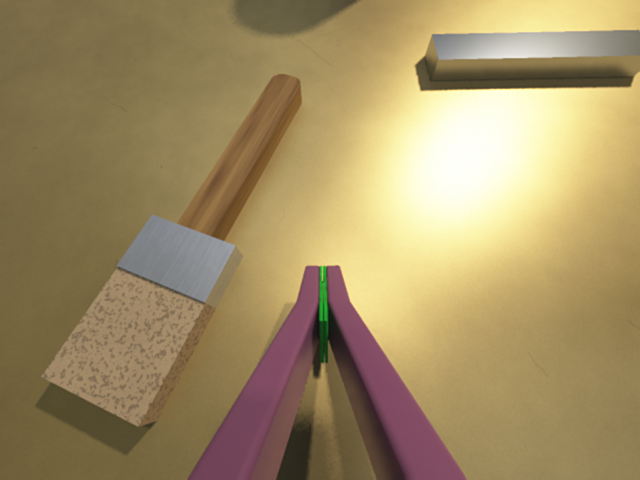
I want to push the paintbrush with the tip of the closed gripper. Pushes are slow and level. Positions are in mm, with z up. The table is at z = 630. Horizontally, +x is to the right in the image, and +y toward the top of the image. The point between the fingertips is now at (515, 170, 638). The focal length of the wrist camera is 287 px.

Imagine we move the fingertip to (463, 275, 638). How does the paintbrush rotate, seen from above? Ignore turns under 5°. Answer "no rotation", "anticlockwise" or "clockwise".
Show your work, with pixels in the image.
The push goes from (323, 283) to (231, 103).
In the image, it goes mostly up.
The center of mass is at (200, 233).
The push's line passes right of the center of mass.
Pushing up, right of the center of mass, turns it counterclockwise.
Answer: anticlockwise
